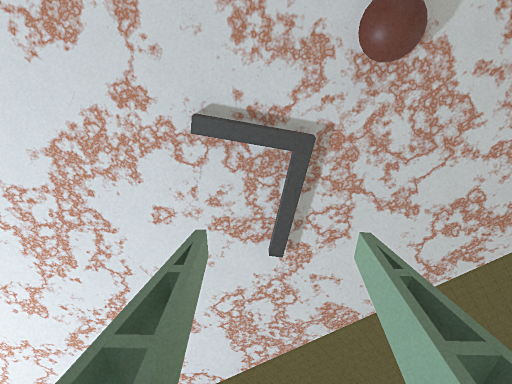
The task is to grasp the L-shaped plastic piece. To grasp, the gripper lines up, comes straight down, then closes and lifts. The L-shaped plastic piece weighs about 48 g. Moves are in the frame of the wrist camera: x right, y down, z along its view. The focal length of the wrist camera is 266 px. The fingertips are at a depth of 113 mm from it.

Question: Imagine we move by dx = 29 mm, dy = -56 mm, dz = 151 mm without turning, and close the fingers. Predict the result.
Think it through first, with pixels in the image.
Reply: Open fingertips: [264, 157] and [328, 158]
Their height above the table: 7 mm
Way in: clear.
The fingers overlap it by 6 mm from their tips.
Width at the pads: 18 mm
Once gripped, the pads press on it head-on.
Weight: about 48 g
Center of mass: [272, 174], 33 mm horizontally from the middle of where it's gripped
The pads can hold that.
Answer: It's held firmly, and lifts cleanly.
